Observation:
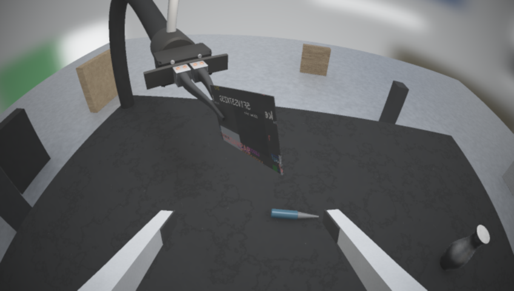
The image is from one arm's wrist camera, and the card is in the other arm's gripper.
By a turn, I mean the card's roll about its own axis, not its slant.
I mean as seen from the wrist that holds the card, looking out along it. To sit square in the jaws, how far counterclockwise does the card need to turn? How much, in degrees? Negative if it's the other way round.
2
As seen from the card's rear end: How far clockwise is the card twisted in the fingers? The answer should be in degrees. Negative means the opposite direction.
2
